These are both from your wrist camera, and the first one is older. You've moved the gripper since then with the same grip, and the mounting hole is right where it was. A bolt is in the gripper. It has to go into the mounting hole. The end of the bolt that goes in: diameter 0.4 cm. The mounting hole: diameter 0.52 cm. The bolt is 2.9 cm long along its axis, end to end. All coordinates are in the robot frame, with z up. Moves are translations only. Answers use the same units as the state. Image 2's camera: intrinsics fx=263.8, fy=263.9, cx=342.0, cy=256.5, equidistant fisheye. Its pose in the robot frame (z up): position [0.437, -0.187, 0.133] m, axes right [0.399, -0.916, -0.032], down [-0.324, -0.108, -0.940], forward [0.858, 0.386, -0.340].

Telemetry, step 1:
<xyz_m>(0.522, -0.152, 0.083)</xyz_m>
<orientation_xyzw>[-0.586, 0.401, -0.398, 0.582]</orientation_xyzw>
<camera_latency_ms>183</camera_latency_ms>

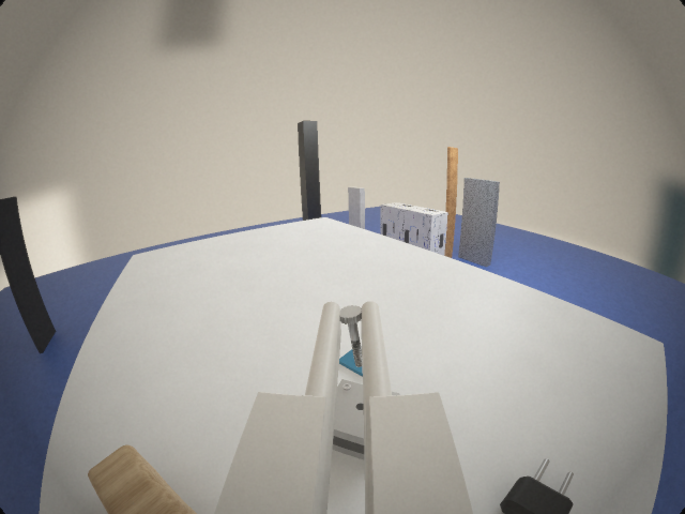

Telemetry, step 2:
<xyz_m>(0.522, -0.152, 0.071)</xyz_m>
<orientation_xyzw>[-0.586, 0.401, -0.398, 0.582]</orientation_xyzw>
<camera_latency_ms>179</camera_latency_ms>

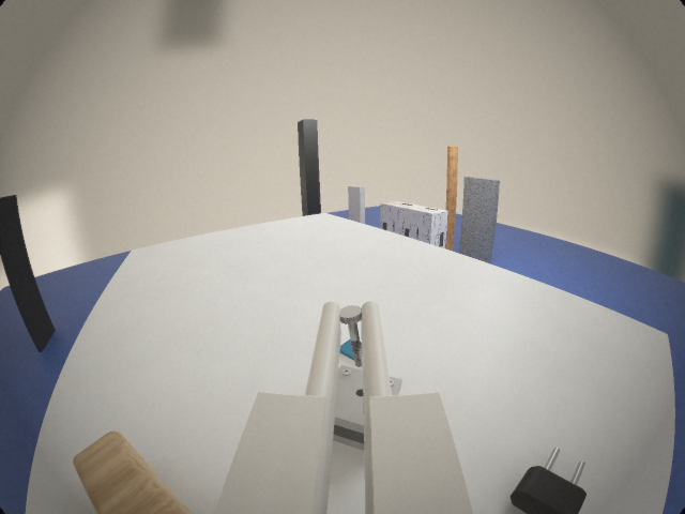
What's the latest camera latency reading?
179 ms
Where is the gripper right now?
(0.522, -0.152, 0.071)
